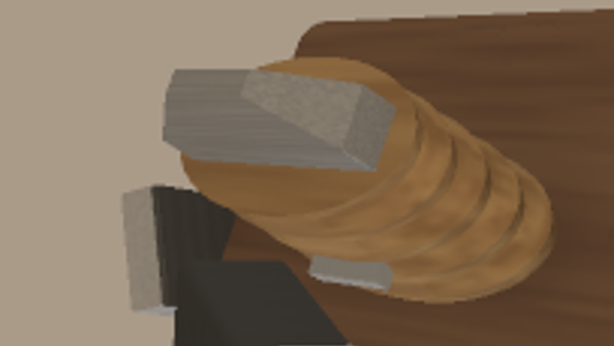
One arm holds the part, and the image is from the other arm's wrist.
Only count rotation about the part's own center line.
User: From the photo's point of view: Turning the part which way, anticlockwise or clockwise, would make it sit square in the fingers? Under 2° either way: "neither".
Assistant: Anticlockwise
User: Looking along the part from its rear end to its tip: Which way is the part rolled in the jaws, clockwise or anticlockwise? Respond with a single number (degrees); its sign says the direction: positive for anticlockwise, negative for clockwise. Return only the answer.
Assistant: 17
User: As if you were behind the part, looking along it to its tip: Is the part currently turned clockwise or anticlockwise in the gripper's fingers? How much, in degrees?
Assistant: Anticlockwise, 17°
